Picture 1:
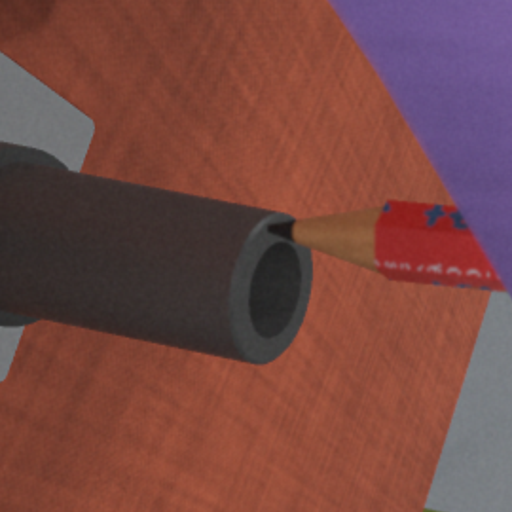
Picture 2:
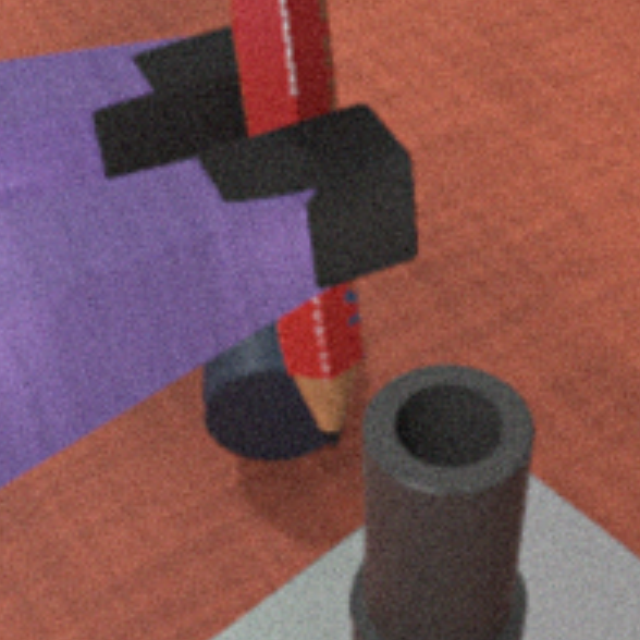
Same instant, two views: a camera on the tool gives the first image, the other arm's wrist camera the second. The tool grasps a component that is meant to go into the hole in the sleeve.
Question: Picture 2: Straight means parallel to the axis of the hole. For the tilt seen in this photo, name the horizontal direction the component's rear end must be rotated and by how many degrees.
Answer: Right, 4°

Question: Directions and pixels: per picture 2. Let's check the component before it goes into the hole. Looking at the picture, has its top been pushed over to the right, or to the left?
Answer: Left

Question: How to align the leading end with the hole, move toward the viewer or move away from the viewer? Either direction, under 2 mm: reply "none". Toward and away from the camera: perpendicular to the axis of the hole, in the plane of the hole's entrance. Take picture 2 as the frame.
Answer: away

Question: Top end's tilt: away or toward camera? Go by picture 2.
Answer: away

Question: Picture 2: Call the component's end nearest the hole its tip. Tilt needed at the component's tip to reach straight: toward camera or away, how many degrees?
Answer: Away, 4°
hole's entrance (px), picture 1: (276, 290)
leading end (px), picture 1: (269, 228)
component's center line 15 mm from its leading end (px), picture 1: (397, 241)
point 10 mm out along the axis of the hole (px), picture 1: (349, 305)
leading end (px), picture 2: (334, 444)
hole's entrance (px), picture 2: (449, 425)
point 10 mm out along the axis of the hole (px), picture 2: (452, 365)
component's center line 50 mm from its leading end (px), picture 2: (283, 51)
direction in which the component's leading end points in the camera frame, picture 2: [0.08, 0.67, 0.73]
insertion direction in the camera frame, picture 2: [0.01, 0.63, 0.78]
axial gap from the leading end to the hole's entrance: 4.7 mm
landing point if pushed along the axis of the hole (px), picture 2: (335, 471)
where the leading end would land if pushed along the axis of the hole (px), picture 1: (230, 220)

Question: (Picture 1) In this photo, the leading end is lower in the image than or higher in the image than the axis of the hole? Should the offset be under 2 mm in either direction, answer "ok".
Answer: higher
